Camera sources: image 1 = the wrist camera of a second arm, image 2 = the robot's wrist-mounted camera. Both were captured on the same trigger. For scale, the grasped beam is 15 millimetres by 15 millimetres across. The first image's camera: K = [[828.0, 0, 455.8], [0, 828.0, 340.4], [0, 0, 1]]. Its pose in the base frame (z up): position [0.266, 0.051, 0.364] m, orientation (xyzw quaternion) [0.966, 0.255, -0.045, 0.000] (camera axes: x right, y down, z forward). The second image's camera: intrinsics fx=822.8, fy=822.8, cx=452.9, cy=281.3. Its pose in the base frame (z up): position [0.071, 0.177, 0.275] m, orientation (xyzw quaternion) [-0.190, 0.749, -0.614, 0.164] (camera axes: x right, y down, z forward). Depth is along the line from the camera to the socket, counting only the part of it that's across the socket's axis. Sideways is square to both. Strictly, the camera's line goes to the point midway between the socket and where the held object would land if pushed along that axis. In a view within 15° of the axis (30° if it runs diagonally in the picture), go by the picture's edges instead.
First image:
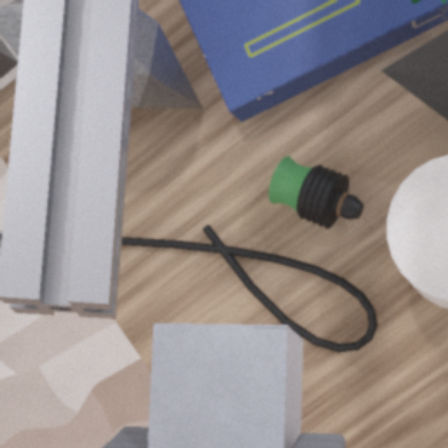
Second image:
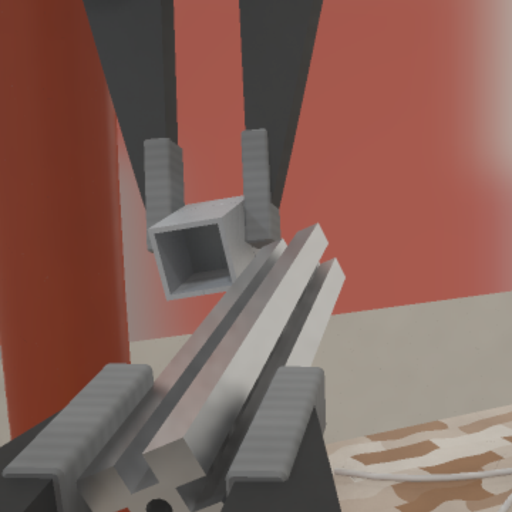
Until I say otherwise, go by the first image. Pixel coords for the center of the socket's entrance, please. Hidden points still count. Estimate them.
(234, 332)
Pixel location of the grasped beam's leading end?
(60, 308)
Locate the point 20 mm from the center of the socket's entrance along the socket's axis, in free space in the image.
(238, 204)
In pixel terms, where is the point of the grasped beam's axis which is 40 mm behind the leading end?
(80, 66)
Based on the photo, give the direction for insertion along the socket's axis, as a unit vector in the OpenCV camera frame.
[-0.01, 0.99, -0.11]
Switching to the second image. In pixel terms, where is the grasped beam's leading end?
(304, 262)
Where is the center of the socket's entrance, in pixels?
(193, 259)
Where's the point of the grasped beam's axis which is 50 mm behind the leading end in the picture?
(259, 339)
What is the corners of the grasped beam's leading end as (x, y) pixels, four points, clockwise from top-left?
(262, 246), (318, 222), (345, 277), (290, 300)
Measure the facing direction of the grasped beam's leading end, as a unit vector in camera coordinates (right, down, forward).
[-0.01, -0.31, 0.95]
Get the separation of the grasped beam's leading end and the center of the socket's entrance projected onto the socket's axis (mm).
4 mm
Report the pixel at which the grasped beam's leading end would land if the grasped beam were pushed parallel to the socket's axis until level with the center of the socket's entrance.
(306, 258)
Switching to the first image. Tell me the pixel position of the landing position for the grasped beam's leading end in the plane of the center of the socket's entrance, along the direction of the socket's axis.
(59, 332)
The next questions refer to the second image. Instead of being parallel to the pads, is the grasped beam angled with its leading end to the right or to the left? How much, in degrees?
0 deg
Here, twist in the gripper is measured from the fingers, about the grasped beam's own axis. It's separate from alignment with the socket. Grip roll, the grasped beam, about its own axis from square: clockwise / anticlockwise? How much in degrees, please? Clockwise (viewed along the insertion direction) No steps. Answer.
Anticlockwise, 25 deg
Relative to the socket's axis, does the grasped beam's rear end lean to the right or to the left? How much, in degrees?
0 deg
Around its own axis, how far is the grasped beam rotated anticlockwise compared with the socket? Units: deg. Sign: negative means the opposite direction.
15
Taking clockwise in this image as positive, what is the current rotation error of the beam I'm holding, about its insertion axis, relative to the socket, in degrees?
-15°
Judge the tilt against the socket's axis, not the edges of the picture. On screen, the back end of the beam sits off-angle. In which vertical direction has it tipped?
Down
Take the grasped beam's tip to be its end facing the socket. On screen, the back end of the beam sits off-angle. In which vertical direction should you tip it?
Up
